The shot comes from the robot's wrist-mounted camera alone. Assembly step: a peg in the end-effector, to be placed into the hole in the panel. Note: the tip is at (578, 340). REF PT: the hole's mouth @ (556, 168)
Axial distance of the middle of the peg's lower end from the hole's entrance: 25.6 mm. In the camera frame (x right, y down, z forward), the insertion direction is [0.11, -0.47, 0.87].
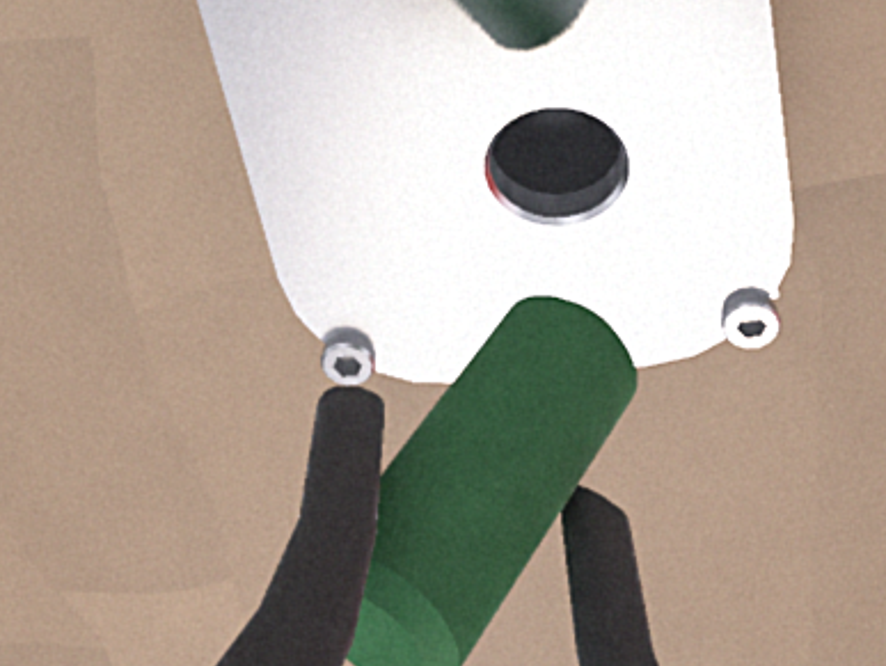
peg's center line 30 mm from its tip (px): (406, 586)
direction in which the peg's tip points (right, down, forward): [0.55, -0.47, 0.69]
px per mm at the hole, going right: 9.7
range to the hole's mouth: 16.5 cm
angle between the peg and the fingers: 34°
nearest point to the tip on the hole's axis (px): (563, 331)
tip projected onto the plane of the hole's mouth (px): (569, 176)
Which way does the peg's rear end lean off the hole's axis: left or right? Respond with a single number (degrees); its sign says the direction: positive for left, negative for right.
+28
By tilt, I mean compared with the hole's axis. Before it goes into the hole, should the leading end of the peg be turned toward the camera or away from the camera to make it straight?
away
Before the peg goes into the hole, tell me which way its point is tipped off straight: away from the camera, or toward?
Toward
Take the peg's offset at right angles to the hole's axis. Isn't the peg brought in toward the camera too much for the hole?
No
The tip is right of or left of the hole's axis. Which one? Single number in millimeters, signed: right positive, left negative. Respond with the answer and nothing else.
+1.3
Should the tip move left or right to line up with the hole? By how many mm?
left, 1.3 mm
